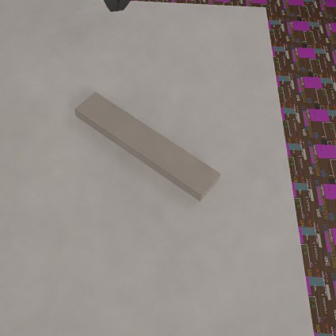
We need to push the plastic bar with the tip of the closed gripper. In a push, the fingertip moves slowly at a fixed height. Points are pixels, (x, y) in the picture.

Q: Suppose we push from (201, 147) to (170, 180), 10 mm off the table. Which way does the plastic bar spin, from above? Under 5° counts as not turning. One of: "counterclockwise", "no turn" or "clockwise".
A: clockwise
